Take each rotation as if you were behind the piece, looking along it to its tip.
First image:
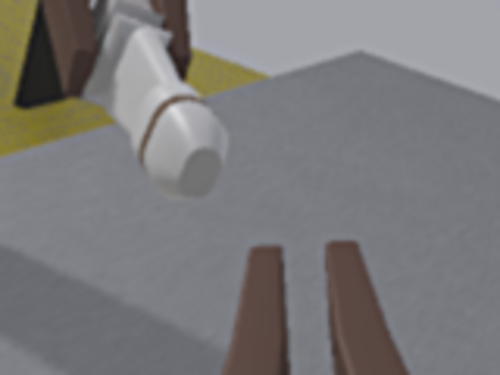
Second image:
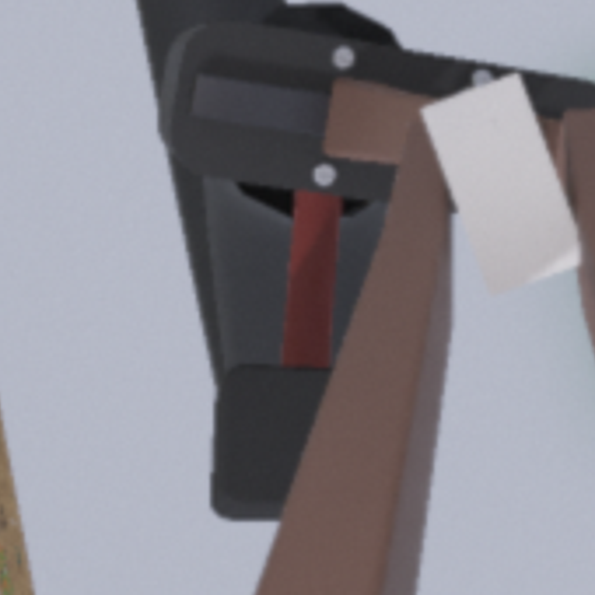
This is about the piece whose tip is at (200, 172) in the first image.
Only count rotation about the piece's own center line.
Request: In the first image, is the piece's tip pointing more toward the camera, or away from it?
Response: Toward
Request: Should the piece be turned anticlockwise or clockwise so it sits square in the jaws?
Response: Clockwise
